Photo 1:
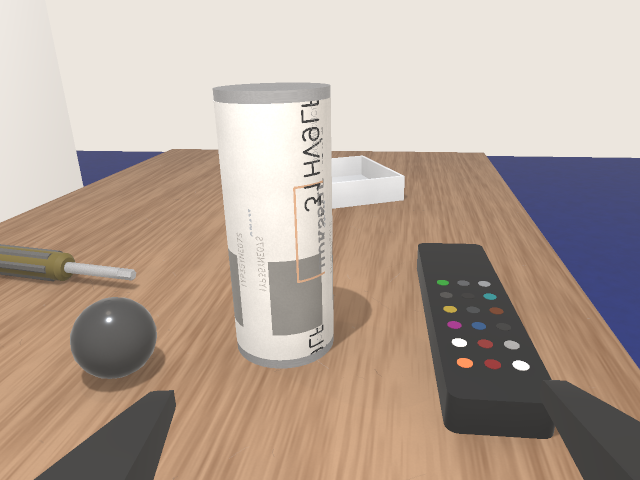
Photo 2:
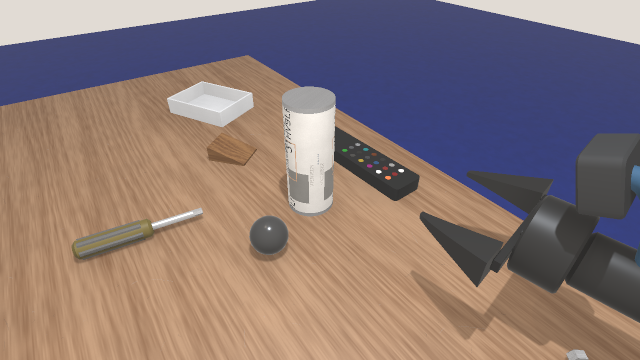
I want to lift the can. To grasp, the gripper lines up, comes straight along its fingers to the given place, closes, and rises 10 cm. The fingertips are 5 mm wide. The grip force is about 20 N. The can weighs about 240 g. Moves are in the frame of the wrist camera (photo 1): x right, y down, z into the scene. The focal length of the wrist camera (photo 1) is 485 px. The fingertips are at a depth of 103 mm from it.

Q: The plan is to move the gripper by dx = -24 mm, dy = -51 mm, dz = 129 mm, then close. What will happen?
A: It's held firmly, and lifts cleanly.

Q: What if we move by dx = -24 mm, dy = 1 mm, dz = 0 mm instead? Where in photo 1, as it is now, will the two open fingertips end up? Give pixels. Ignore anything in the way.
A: (64, 402) and (430, 393)
